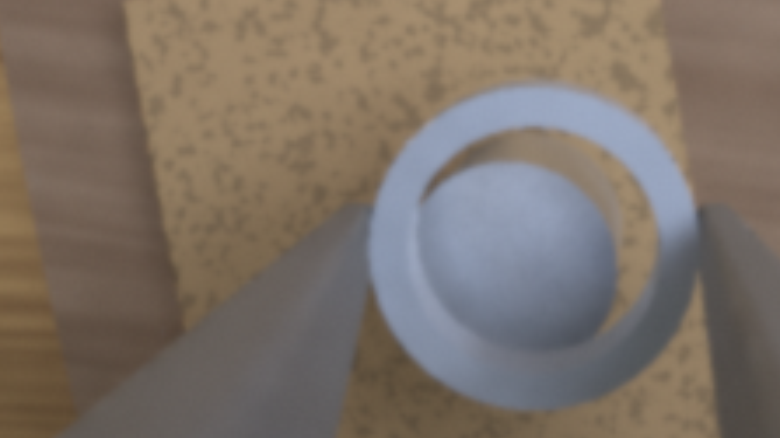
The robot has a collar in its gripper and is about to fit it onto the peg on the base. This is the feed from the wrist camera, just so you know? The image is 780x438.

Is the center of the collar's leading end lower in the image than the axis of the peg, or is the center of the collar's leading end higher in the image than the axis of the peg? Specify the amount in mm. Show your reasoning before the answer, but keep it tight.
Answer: Leading end at (536, 236), peg at (508, 270)
Gap along the axis ≈ 6.9 mm
Pushed straight on, it lands at (540, 225)
Its miss has a component of 46.1 px up in the image
Scale that way ≈ 9.07 px/mm
Offset = 46.1 / 9.07 = 5.1 mm
Answer: higher, 5.1 mm
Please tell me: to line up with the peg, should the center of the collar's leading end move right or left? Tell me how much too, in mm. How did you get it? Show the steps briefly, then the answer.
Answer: Leading end at (536, 236), peg at (508, 270)
Gap along the axis ≈ 6.9 mm
Pushed straight on, it lands at (540, 225)
Its miss has a component of 32.3 px right
Scale that way ≈ 9.2 px/mm
Offset = 32.3 / 9.2 = 3.5 mm
Answer: left, 3.5 mm
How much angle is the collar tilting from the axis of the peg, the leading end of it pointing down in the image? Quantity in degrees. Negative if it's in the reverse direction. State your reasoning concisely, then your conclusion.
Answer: Leading end at (536, 236)
10 mm back along its center line: (533, 256)
If it were straight, that would be at (529, 253)
The difference has a component of 3.2 px down in the image
At about 10.13 px/mm, that's 3.2 / 10.13 = 0.3 mm
Its tail end leans asin(0.3 / 10) = 2° that way, so its leading end points up in the image
Answer: -2
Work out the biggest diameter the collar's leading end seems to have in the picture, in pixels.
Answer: 314 px
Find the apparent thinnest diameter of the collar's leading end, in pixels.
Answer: 305 px
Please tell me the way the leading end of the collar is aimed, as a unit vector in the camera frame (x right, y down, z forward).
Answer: [0.00, -0.10, 0.99]
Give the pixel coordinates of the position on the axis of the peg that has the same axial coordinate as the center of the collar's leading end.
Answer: (503, 283)
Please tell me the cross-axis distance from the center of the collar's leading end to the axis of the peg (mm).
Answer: 6.2 mm
